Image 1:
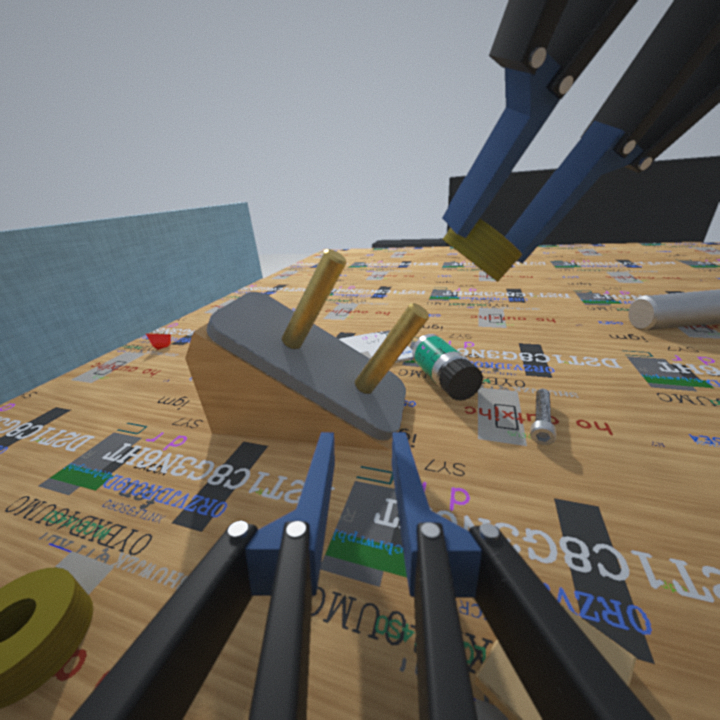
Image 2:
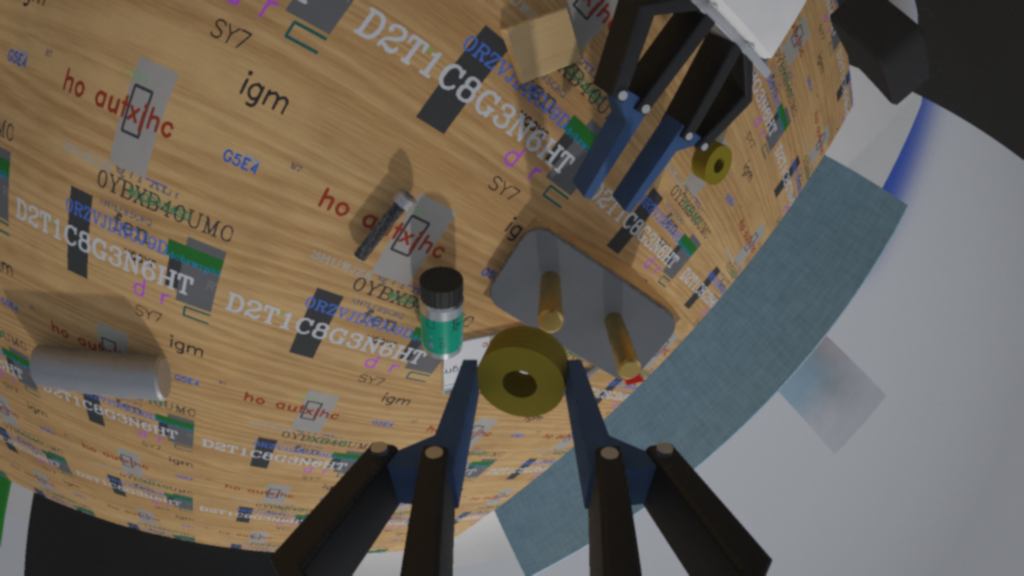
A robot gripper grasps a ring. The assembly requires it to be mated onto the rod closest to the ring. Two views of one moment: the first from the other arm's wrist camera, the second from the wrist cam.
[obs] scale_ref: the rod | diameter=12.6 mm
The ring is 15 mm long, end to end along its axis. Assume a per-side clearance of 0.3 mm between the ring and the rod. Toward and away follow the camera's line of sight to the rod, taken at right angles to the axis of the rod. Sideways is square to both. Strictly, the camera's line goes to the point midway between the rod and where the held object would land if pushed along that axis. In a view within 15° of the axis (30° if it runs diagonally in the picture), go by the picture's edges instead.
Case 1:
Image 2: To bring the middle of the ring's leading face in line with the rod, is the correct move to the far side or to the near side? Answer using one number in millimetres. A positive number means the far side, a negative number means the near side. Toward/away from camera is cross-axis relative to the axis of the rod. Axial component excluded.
-3.2

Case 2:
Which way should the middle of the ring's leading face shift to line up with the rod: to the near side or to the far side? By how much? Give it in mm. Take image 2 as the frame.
near side, 3.2 mm

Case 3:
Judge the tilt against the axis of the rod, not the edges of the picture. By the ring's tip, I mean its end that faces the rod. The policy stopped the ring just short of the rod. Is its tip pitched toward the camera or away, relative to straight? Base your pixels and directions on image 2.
Its tip is pitched toward the camera.

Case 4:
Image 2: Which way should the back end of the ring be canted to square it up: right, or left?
It should be canted right.

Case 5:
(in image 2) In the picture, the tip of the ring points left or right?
right
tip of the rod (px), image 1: (420, 309)
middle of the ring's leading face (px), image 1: (469, 260)
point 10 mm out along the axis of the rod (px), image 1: (432, 293)
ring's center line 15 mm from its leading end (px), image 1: (492, 233)
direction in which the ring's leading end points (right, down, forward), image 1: [-0.57, 0.72, 0.39]
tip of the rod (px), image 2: (550, 322)
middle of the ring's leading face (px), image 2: (526, 361)
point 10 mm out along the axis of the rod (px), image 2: (550, 331)
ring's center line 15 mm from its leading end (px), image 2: (519, 384)
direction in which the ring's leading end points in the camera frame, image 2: [0.20, -0.40, 0.90]
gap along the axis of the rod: 31.0 mm
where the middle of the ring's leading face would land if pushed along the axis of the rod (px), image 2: (530, 327)
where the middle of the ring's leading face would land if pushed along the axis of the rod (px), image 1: (431, 310)
